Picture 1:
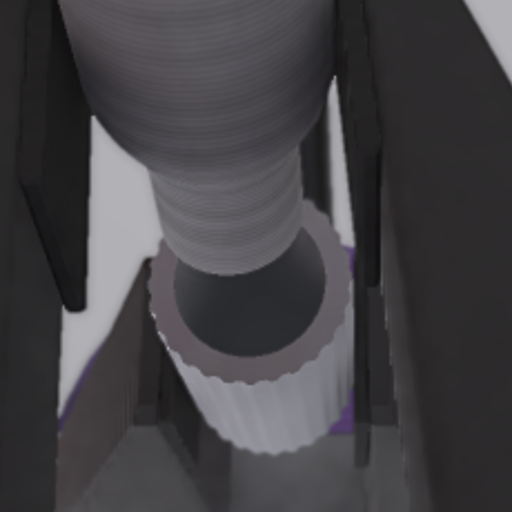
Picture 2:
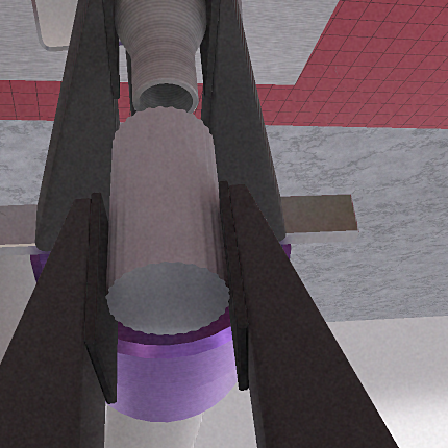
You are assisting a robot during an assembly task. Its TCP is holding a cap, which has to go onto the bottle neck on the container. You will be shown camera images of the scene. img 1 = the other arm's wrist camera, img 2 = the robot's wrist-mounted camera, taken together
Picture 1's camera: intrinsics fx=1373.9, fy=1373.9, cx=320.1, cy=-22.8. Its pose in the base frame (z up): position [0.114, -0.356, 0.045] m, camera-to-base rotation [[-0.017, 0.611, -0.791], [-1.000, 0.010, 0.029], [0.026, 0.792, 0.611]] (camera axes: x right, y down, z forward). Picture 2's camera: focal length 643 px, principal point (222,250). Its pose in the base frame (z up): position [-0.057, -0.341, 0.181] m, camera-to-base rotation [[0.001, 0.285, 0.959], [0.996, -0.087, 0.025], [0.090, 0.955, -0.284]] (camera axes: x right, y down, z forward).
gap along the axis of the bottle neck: 8.3 mm
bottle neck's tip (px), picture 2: (165,102)
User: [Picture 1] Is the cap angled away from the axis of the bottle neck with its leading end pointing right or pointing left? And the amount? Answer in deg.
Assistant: 2° left
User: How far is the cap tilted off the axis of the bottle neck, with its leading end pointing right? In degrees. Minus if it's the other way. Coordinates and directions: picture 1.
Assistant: -2
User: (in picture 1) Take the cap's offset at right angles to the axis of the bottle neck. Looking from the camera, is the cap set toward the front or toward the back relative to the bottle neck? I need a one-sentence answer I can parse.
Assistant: It is set toward the front.
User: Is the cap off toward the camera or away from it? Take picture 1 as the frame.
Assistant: toward
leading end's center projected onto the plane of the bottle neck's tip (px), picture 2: (161,108)
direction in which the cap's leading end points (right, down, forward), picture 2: [-0.08, -0.76, 0.64]
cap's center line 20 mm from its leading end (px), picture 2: (166,237)
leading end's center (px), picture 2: (163,147)
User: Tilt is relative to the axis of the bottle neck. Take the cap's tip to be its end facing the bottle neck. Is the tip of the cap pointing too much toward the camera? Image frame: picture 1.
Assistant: Yes
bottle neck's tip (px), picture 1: (231,211)
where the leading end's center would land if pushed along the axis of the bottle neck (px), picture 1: (242,227)
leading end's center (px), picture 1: (249,280)
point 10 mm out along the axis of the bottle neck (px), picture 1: (240,274)
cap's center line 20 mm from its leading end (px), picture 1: (265,341)
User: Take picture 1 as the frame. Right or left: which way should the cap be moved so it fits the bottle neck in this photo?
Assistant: left
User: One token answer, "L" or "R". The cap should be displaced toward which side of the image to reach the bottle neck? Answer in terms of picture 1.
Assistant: L
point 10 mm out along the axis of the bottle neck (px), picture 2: (168,149)
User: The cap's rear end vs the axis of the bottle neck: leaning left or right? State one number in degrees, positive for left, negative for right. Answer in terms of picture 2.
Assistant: 1
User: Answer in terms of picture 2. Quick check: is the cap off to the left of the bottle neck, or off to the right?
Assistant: It's off to the left.
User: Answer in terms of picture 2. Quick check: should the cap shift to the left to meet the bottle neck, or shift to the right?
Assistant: It should shift to the right.
